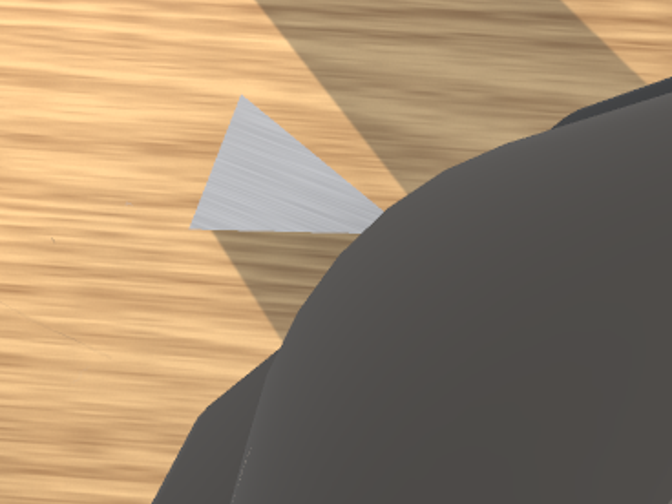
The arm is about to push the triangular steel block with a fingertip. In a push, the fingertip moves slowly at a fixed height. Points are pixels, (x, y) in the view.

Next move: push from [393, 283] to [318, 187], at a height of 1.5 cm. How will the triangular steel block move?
It slides, and turns counterclockwise by about 40° (seen from above).
